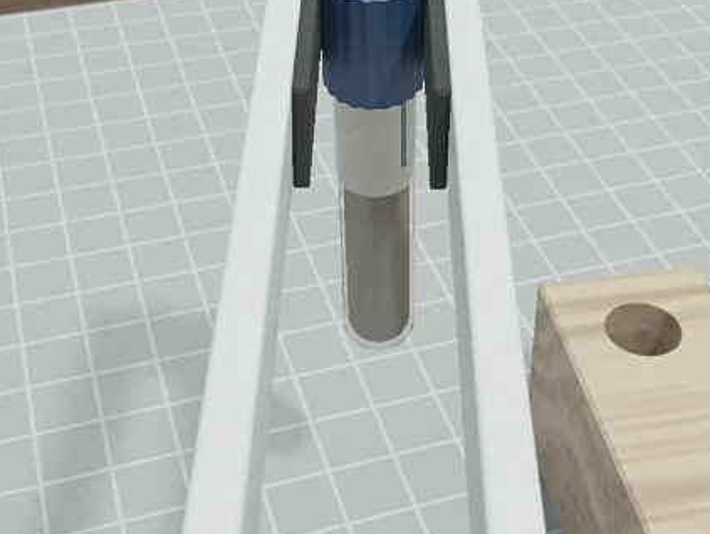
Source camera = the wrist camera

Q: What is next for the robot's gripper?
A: Swing the gripped object's top 8° to the far side, pivoting on its tip. Move the gripped object 0.0310 m right and 0.0149 m to the far side. Then slide it straight in.
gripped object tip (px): [379, 325]
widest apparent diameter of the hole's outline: 79 px
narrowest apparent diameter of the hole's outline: 52 px
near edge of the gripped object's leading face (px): [374, 350]
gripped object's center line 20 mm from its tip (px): [376, 196]
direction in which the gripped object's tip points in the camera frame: [0.00, 0.82, 0.58]
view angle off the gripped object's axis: 41°
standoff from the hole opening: 0.0097 m
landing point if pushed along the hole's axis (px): [377, 389]
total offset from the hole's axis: 0.0344 m
